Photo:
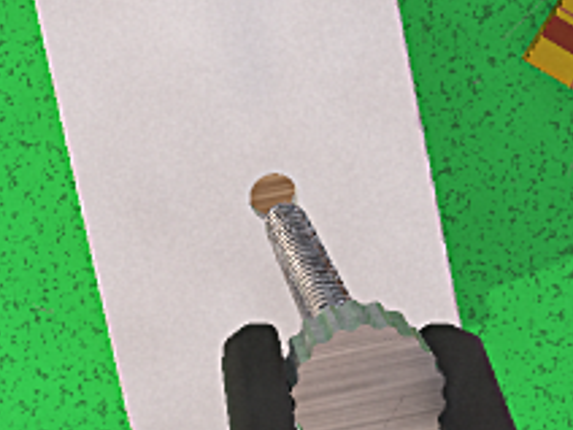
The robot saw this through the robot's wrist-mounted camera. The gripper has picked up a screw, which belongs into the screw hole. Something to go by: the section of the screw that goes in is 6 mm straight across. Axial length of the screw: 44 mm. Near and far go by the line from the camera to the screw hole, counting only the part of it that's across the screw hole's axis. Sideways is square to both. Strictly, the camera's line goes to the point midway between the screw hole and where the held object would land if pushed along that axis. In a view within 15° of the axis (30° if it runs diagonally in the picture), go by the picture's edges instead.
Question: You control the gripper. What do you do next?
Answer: Move the screw 1 mm away from the camera. Then push it straight in.

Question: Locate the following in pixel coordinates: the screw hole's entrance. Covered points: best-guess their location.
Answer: (274, 197)

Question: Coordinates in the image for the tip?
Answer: (285, 222)

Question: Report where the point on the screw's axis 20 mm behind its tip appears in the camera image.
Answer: (316, 287)

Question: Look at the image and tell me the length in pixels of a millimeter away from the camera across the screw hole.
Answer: 6.6

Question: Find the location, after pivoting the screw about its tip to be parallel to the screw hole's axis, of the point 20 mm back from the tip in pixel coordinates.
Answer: (316, 281)

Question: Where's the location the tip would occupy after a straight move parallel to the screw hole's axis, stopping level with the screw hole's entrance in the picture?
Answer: (269, 191)
